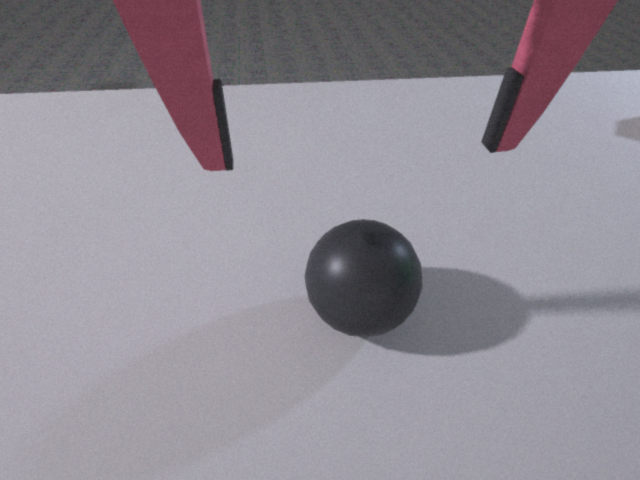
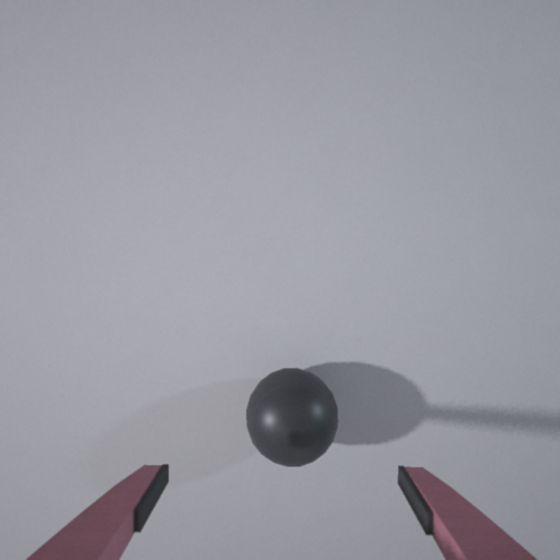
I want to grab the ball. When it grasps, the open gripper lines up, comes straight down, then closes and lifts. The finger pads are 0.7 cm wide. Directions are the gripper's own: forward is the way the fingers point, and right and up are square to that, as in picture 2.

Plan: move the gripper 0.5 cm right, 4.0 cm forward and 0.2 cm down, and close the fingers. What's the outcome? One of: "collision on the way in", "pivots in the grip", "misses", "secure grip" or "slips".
slips

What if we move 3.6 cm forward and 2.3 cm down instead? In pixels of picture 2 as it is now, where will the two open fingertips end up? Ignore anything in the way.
[193, 478] and [372, 479]

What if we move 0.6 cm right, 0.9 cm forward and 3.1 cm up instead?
[192, 382] and [406, 384]
